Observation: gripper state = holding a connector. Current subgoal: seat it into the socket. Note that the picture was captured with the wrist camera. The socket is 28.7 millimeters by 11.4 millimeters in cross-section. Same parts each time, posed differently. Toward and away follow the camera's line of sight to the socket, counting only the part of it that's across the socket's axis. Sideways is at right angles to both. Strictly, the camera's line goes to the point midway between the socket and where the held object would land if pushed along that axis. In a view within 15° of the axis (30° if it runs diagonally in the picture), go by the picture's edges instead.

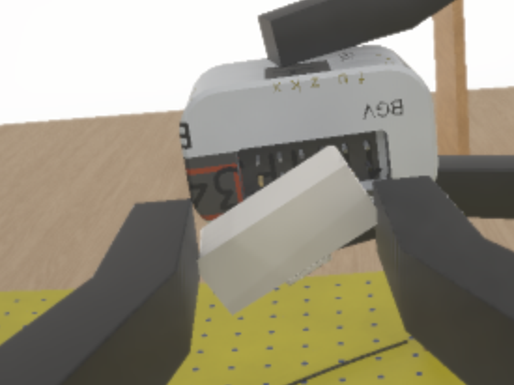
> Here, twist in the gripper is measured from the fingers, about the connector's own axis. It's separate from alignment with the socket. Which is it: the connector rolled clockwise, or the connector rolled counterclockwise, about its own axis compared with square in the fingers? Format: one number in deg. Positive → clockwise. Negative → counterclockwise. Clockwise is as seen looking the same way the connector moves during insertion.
-28.5
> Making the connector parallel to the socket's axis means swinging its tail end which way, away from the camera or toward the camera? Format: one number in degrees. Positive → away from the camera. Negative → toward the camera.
-1.3
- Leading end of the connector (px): (282, 210)
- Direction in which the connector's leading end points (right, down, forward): [-0.15, -0.27, 0.95]

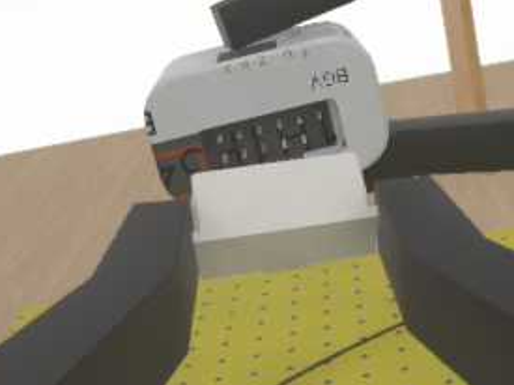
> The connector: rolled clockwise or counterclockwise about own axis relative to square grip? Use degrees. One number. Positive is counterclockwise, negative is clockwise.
-1.3
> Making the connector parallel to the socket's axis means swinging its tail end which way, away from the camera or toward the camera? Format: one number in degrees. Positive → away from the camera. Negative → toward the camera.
-34.5
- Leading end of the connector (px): (275, 181)
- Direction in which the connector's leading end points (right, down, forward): [-0.21, -0.75, 0.63]

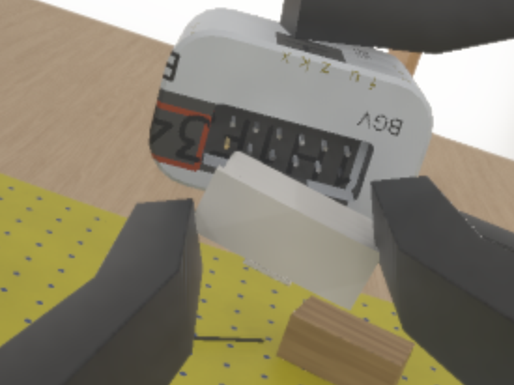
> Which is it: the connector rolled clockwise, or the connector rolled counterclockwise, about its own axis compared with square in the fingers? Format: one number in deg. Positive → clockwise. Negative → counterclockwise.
31.9
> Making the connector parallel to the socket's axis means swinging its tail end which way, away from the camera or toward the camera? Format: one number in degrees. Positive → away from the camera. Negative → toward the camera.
3.3
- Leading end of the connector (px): (293, 212)
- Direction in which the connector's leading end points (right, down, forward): [0.03, -0.25, 0.97]

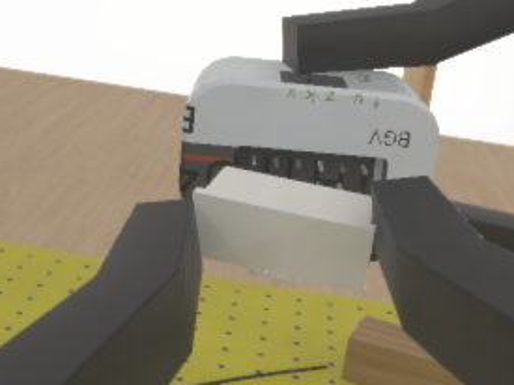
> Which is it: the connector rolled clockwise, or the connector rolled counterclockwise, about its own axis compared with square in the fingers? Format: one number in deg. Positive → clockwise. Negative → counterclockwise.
12.5
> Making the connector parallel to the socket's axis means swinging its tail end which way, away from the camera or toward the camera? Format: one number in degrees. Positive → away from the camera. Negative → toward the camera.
-0.5
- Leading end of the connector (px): (297, 209)
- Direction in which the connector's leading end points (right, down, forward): [0.14, -0.30, 0.94]

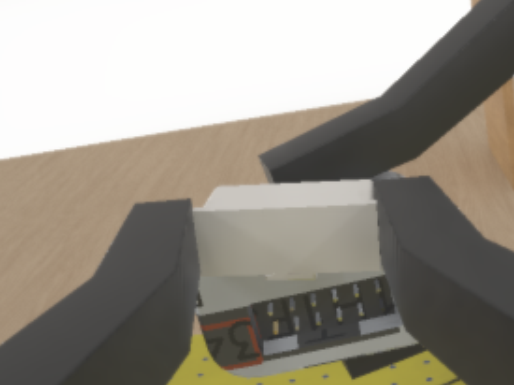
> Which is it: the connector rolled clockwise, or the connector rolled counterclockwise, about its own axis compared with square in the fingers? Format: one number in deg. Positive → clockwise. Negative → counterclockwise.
0.1
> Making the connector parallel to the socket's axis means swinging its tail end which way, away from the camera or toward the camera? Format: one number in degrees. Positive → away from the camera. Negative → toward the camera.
0.8
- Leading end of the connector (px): (295, 212)
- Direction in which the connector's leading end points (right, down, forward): [0.04, -0.24, 0.97]

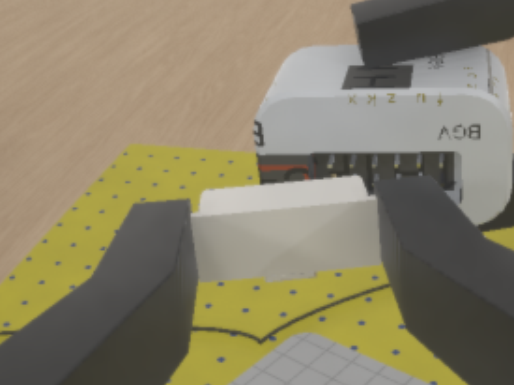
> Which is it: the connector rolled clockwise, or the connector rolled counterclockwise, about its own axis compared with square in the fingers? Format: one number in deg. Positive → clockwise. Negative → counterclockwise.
0.0
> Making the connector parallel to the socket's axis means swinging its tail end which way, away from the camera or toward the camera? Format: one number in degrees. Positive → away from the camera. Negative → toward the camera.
13.8
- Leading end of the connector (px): (284, 211)
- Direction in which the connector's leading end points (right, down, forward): [-0.13, -0.25, 0.96]

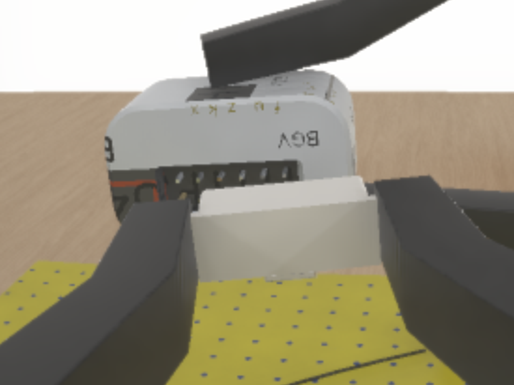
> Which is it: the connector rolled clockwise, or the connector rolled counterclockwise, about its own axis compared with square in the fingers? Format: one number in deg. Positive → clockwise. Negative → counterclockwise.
0.0
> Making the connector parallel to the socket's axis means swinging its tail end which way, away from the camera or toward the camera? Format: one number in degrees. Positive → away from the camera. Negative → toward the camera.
3.5
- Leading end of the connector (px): (284, 211)
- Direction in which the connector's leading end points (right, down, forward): [-0.13, -0.25, 0.96]

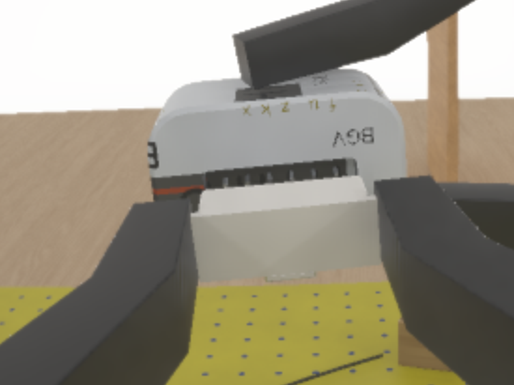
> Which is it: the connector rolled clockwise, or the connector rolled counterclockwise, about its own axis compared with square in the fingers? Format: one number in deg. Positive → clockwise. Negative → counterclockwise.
0.0
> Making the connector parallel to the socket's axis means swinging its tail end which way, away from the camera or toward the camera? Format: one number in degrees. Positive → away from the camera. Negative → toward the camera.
0.0
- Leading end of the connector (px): (284, 211)
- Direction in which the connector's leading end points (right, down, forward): [-0.13, -0.25, 0.96]
